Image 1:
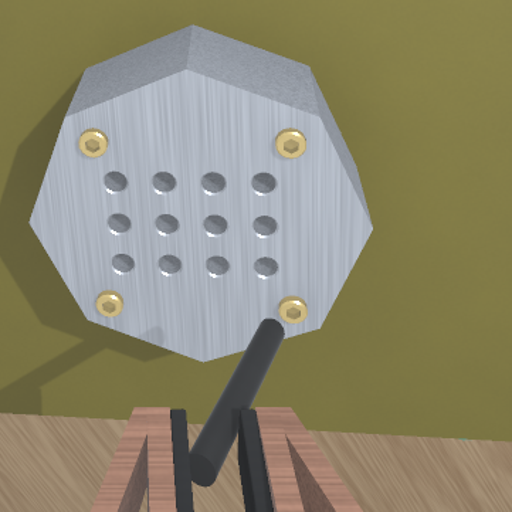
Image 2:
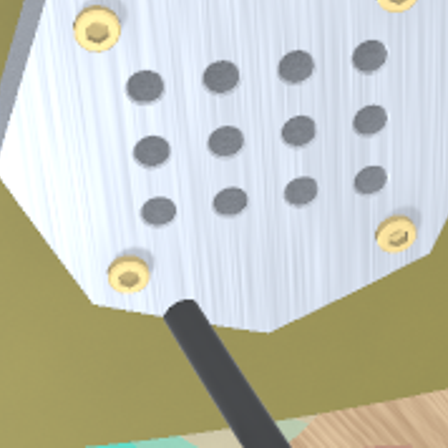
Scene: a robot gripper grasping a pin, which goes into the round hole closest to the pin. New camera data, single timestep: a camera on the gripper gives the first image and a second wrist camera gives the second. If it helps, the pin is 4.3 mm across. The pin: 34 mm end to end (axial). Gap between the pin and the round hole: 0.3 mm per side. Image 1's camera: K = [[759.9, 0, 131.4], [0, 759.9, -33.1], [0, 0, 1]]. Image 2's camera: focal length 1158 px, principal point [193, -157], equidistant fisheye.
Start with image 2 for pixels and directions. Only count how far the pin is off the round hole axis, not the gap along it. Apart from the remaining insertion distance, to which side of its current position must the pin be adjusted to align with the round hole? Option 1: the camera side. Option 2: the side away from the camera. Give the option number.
1

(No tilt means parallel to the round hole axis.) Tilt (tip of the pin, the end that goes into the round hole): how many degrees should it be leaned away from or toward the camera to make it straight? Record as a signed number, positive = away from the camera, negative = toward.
14°

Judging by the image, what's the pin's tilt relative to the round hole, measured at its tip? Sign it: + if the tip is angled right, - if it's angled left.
-17°

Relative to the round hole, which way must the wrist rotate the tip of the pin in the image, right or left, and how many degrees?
Right, 17 degrees
